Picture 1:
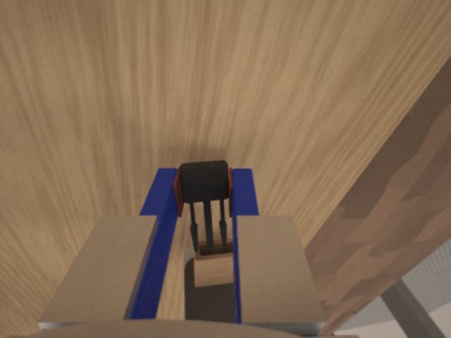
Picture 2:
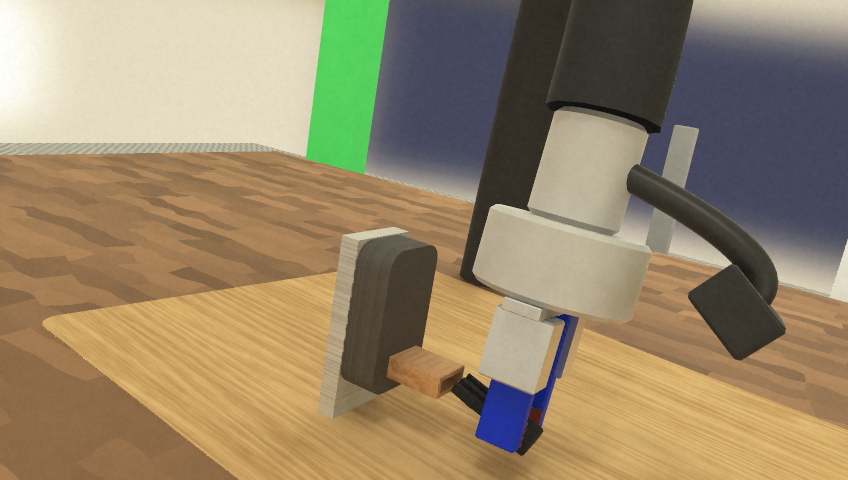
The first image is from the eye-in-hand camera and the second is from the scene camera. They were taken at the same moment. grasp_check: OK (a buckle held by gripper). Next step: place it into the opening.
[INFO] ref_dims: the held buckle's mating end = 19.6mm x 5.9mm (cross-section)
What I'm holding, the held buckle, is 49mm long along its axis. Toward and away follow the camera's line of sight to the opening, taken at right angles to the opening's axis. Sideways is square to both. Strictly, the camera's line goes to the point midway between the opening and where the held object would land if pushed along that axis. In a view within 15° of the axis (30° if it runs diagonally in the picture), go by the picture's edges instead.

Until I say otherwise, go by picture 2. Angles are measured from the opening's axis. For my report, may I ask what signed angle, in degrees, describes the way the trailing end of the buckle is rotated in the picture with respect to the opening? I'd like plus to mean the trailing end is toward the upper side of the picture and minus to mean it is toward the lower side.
-17°
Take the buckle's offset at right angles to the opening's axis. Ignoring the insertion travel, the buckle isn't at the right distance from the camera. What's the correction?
Bring it closer to the camera.
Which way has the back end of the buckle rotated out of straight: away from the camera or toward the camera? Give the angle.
Away from the camera, 14°
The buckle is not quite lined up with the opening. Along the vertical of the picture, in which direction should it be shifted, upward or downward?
Downward
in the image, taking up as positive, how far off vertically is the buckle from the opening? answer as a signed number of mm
+2 mm
